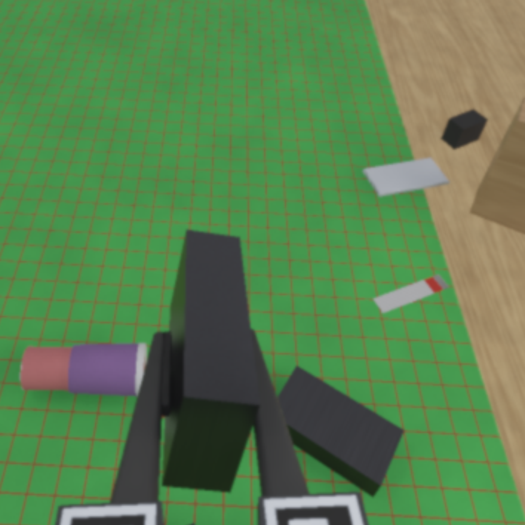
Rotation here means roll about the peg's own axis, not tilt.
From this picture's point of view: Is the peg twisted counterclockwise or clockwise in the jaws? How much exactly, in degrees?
clockwise, 12.0 deg

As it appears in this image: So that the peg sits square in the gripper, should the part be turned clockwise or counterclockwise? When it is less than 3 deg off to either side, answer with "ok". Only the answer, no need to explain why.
counterclockwise

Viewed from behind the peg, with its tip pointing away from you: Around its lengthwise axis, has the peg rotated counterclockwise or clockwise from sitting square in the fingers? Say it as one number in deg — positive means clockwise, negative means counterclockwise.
12.0

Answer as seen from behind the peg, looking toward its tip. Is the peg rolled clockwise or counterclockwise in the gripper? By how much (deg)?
clockwise, 12.0 deg
